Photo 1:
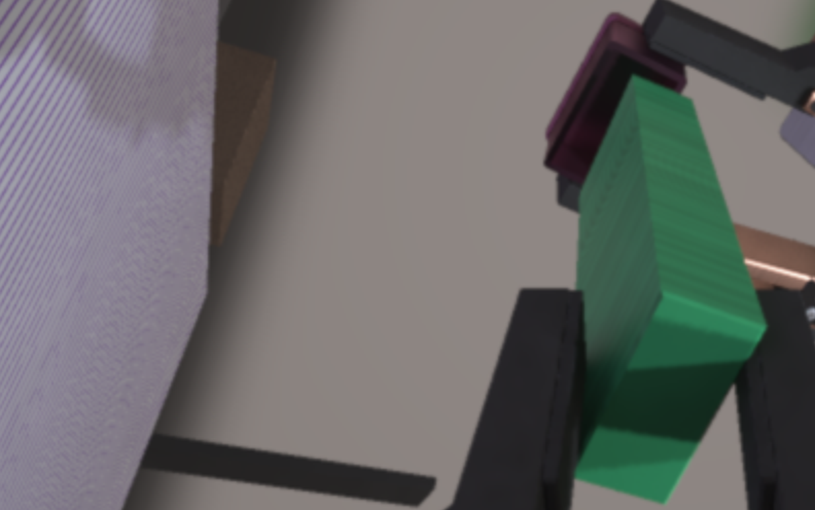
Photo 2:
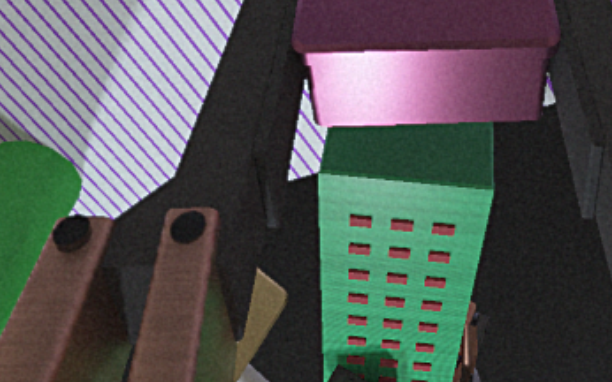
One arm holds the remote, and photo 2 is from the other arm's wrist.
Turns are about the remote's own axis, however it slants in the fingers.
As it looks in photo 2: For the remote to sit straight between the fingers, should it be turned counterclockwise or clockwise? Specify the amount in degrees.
Clockwise, 24°

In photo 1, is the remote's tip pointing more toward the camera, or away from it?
Away

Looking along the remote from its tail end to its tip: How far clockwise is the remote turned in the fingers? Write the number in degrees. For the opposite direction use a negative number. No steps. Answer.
+24

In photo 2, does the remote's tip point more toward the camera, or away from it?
Toward
